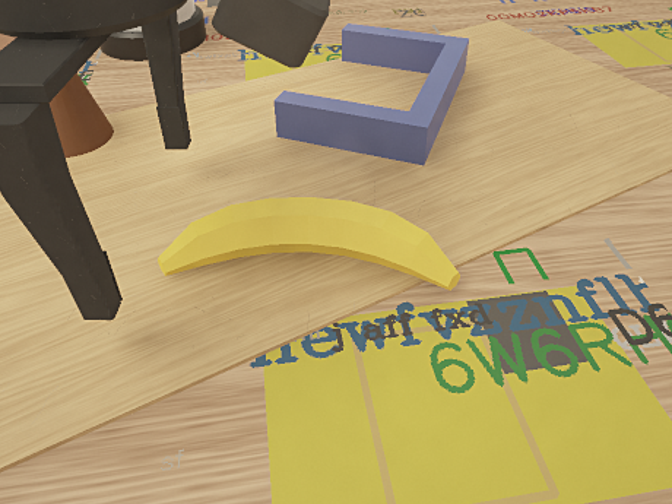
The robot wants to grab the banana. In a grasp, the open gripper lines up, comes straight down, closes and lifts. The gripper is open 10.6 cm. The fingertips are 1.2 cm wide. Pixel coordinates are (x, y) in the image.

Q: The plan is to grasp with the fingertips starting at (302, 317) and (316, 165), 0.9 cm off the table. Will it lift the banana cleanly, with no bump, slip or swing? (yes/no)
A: yes
